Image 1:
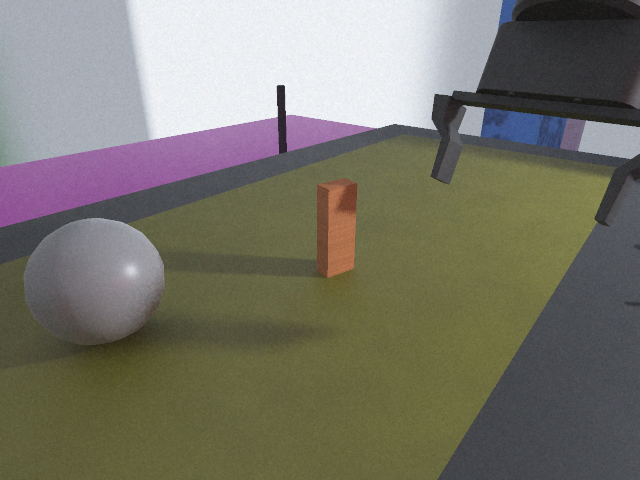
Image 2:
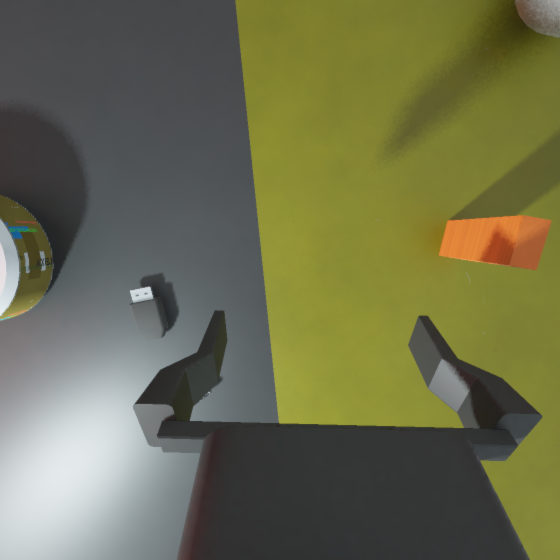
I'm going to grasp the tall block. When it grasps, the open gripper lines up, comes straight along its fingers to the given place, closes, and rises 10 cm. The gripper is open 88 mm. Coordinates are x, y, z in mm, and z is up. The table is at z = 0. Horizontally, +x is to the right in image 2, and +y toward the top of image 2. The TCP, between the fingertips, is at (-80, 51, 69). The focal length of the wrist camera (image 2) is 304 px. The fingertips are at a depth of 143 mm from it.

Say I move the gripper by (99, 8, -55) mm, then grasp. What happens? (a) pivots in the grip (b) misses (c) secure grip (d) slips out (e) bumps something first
b
